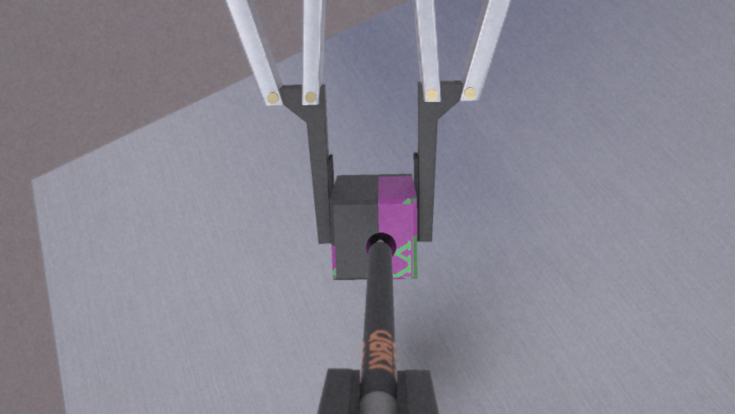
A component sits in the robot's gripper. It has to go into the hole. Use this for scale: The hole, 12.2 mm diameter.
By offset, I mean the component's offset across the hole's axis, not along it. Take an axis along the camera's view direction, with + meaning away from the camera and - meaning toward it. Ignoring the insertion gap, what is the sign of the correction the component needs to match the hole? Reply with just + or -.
+
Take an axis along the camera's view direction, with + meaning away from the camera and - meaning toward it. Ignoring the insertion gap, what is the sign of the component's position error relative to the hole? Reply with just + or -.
-
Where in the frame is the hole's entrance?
[381, 247]
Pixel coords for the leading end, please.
[380, 240]
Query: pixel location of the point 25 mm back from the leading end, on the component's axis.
[380, 262]
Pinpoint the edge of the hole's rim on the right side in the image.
[396, 247]
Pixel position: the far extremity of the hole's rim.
[381, 261]
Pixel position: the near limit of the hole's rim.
[381, 232]
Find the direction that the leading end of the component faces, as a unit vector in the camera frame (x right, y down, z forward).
[0.02, -0.26, 0.96]
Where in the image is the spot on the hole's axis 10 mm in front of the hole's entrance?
[381, 255]
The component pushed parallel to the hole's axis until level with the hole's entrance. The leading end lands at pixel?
[380, 231]
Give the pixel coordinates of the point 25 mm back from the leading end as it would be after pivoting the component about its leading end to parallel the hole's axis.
[380, 262]
